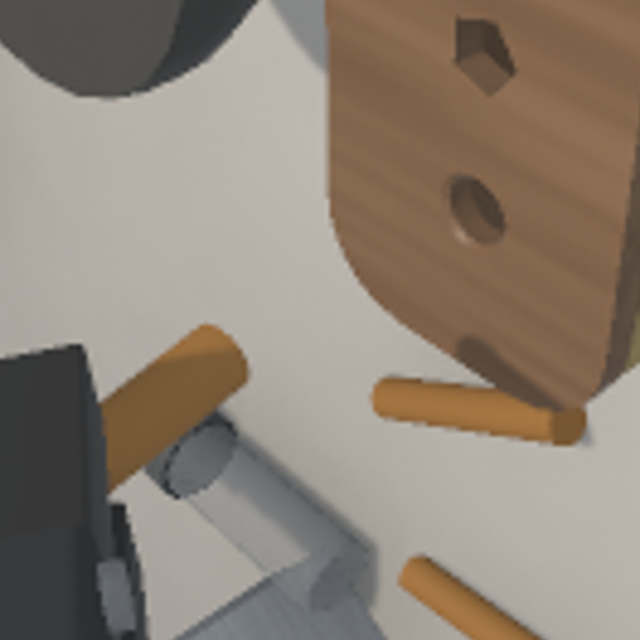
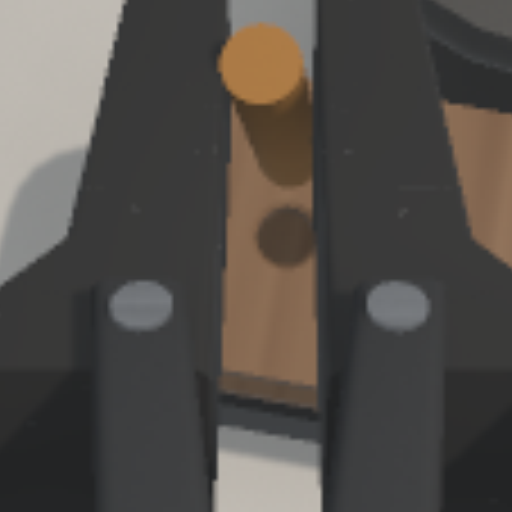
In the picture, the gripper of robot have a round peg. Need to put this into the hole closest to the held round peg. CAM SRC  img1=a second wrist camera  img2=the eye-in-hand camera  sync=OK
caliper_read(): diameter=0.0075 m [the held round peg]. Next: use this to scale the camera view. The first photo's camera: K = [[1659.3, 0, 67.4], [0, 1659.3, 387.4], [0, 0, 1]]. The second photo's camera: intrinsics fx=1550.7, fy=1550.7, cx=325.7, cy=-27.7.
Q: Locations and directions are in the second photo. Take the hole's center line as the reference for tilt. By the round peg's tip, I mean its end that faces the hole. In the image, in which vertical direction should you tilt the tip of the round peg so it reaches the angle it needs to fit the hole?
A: Down

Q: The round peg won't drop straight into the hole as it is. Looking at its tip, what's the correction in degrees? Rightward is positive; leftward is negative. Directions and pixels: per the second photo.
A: -4°
